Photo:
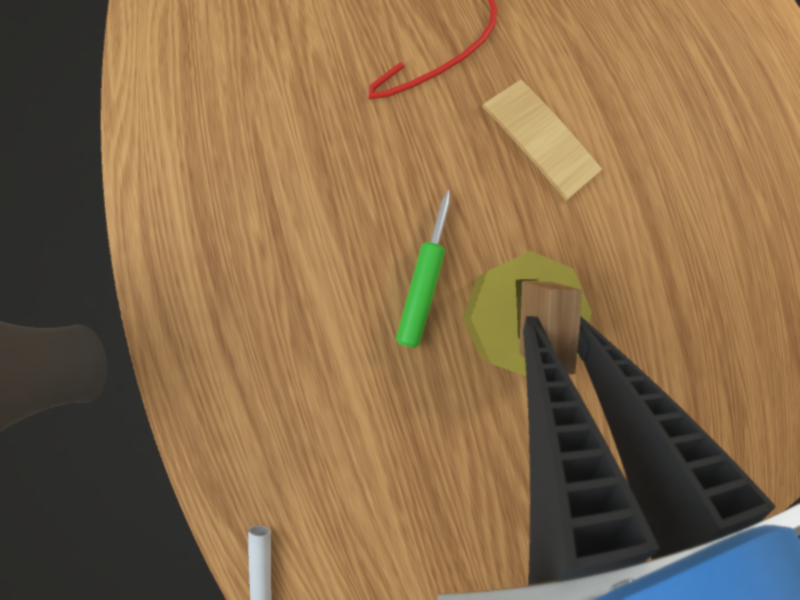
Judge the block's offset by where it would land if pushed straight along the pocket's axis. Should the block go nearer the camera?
No
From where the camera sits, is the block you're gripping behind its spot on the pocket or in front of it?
In front
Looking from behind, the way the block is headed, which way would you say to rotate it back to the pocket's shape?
Counterclockwise.
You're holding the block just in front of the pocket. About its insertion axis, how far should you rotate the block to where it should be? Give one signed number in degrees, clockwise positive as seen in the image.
-2°
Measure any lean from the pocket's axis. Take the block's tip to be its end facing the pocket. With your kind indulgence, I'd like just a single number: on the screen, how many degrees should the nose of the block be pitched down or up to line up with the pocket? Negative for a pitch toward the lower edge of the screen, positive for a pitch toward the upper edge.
-11°
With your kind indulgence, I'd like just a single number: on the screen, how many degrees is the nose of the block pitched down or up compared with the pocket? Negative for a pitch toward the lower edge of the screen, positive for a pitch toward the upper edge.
+11°
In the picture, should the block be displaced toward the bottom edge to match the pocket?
No
